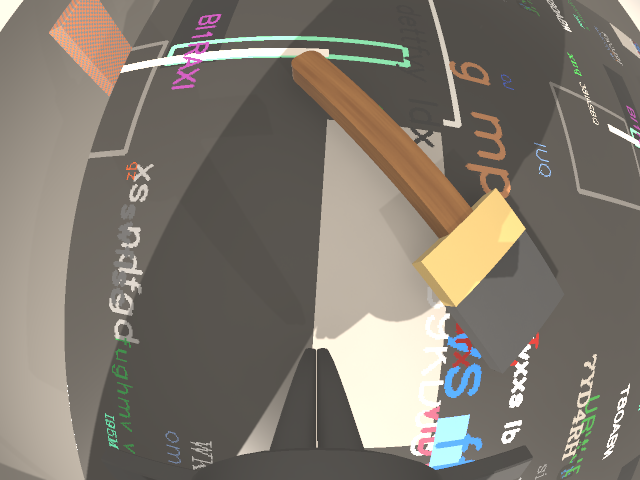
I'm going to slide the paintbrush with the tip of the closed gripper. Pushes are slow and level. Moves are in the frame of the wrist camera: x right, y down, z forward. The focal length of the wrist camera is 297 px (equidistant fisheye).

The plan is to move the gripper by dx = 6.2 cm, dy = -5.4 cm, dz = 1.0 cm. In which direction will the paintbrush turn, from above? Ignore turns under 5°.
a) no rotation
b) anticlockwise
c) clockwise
a
